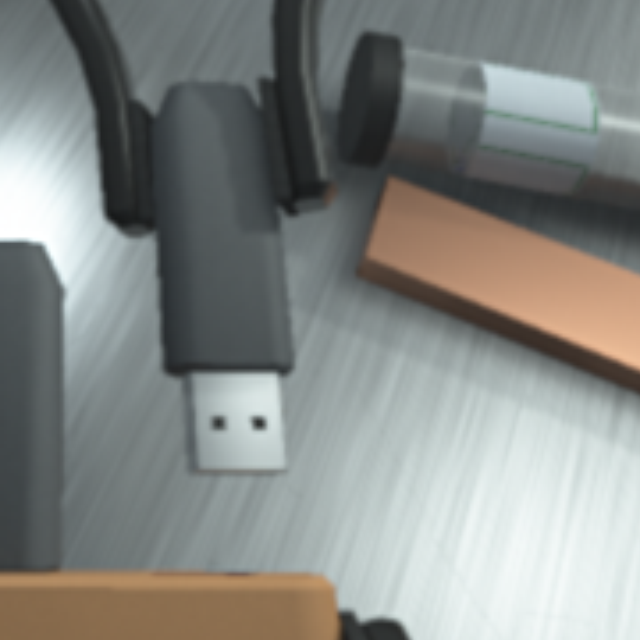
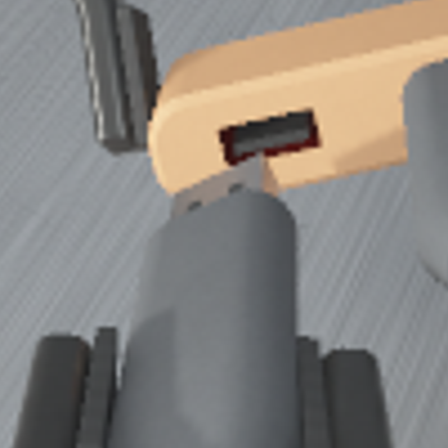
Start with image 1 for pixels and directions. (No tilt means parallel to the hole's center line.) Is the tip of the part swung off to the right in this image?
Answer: Yes.
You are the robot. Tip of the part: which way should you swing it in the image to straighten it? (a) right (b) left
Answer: b
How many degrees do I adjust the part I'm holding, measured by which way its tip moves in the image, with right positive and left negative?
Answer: -2°
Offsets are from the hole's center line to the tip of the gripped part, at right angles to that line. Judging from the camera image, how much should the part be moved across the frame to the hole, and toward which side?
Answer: 4.7 mm toward the left
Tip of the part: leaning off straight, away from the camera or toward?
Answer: Toward
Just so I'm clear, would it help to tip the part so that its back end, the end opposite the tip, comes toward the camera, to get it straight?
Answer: Yes
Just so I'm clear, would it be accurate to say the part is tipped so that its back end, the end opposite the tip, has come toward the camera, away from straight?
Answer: No
